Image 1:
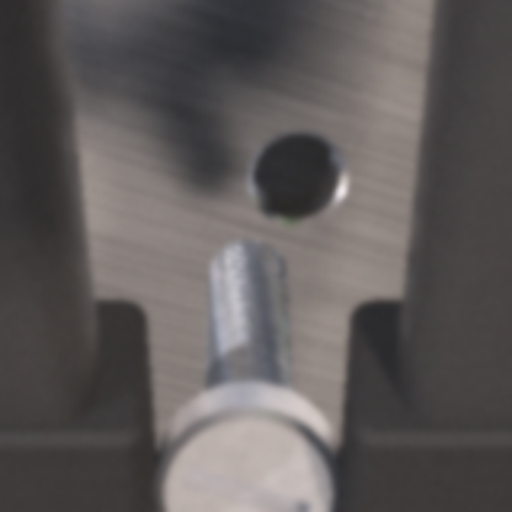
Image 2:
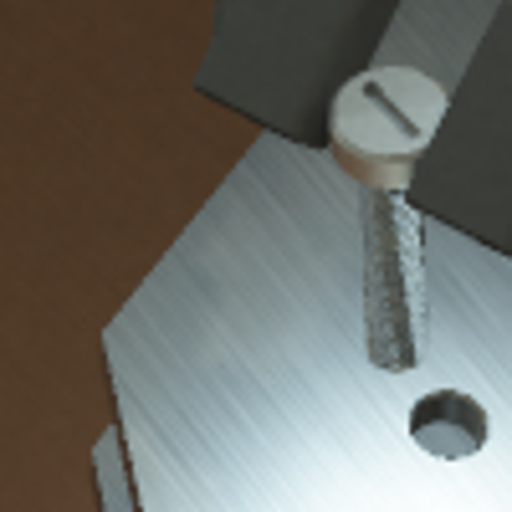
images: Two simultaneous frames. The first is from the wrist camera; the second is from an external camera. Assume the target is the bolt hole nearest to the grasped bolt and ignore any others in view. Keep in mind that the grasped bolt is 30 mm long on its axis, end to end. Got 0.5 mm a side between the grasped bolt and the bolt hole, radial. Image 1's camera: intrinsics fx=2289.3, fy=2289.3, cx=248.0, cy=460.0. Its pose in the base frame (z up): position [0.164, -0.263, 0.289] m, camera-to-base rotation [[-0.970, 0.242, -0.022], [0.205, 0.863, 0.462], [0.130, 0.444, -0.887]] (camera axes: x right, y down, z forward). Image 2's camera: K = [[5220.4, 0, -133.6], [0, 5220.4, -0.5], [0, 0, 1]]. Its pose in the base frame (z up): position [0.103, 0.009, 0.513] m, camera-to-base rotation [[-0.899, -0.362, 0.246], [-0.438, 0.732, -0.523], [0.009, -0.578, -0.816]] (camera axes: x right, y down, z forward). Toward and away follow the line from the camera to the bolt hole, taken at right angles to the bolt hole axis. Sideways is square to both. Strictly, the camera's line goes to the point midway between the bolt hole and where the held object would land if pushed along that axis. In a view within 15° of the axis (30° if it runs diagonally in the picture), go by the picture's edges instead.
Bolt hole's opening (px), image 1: (298, 178)
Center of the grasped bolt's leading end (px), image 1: (248, 274)
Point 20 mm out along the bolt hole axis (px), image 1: (349, 293)
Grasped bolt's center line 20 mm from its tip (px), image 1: (248, 408)
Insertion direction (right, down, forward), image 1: [-0.13, -0.44, 0.89]
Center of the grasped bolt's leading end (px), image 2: (396, 349)
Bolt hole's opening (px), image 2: (449, 424)
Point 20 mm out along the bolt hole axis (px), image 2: (474, 293)
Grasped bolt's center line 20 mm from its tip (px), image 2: (392, 195)
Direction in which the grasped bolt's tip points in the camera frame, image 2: [0.09, 0.64, 0.76]
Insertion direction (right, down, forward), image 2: [-0.01, 0.58, 0.82]
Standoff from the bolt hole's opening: 10.2 mm
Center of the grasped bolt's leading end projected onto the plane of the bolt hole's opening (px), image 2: (384, 414)
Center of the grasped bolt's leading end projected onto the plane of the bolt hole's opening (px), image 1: (228, 217)
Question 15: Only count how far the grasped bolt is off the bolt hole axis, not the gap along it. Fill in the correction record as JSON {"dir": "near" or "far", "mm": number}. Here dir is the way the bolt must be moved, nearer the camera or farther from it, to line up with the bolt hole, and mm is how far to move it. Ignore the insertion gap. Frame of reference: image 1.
{"dir": "near", "mm": 0.7}
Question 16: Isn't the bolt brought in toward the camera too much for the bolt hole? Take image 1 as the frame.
No
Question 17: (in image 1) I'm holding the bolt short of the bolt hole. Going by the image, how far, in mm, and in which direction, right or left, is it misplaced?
5.2 mm, left
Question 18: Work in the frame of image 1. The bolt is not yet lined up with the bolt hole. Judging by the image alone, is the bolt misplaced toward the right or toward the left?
Toward the left
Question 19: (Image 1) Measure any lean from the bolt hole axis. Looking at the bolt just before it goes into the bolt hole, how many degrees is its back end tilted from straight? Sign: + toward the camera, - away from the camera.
+3.0°
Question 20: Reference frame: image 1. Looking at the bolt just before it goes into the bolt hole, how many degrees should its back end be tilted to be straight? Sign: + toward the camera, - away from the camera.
-3.0°
